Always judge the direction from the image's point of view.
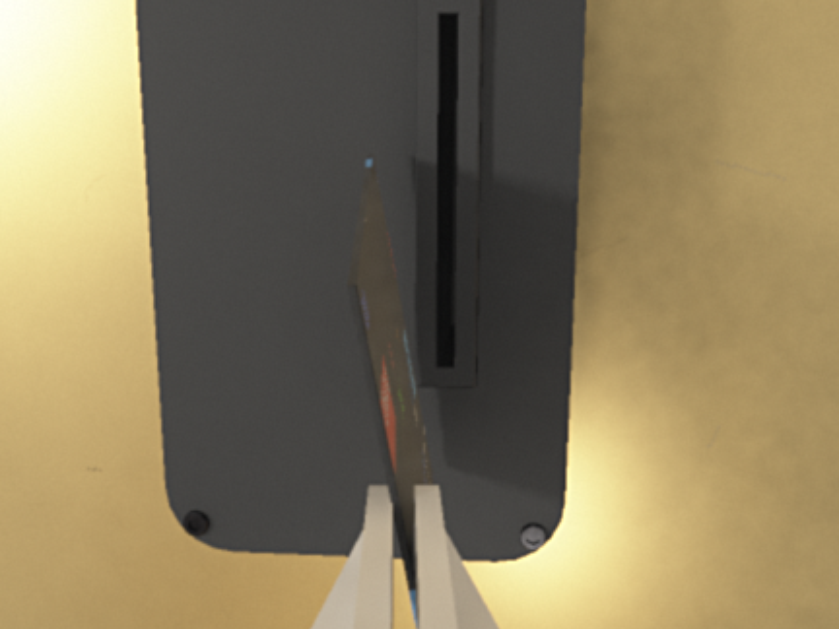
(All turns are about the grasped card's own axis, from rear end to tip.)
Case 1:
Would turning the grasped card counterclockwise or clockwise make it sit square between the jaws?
clockwise
